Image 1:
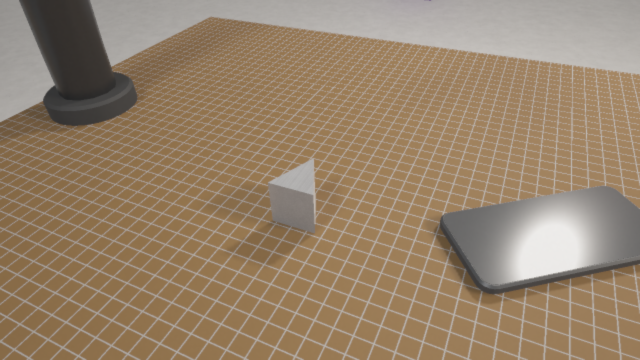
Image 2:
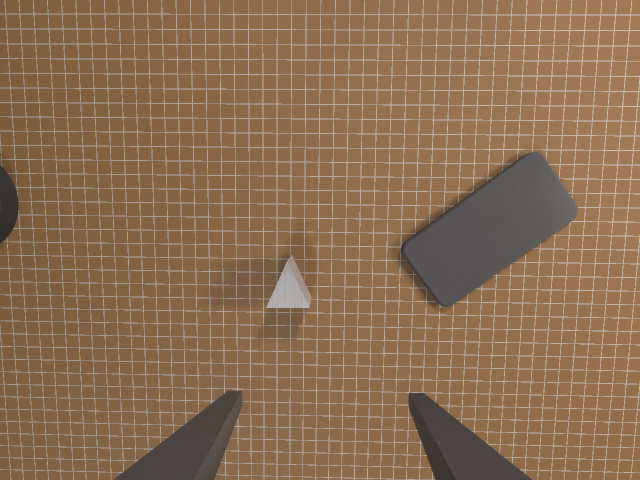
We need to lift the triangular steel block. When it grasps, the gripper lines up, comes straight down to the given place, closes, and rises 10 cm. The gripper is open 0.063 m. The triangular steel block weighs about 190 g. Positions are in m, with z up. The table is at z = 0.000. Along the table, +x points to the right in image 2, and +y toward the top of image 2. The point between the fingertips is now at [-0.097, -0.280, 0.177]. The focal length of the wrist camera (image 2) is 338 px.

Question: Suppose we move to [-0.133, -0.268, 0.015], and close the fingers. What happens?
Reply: It's held firmly, and lifts cleanly.

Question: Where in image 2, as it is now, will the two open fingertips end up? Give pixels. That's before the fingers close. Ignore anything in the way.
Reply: [247, 279] and [320, 280]

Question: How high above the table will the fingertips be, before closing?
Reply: 0.015 m

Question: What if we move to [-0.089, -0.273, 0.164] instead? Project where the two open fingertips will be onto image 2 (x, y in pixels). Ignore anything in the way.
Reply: [269, 363] and [421, 365]

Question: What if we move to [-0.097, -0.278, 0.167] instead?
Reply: [248, 378] and [402, 380]

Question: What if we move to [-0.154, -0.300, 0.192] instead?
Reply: [69, 474] and [251, 477]
